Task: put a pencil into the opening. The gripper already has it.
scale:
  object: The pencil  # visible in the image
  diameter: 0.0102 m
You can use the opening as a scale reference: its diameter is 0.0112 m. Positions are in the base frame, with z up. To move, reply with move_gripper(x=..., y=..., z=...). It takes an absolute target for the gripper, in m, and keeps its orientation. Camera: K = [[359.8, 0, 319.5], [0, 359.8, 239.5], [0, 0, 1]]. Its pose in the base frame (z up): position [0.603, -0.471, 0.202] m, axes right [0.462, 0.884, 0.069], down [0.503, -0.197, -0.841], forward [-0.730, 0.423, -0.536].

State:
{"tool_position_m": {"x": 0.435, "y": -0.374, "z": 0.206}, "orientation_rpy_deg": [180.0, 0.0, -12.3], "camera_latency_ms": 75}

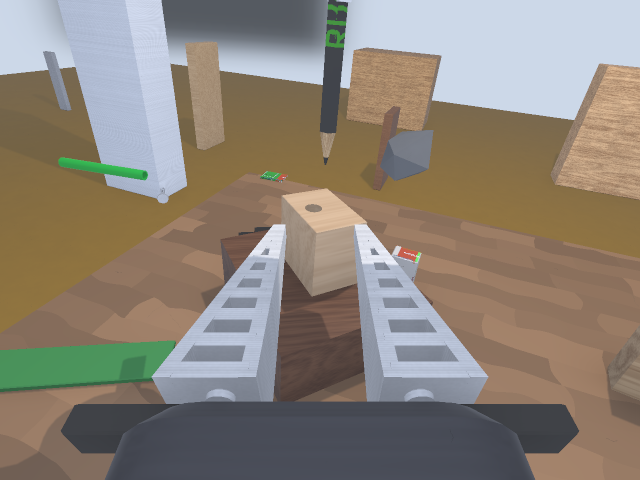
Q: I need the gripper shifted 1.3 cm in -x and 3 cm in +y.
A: move_gripper(x=0.422, y=-0.344, z=0.206)
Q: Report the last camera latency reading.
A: 75 ms
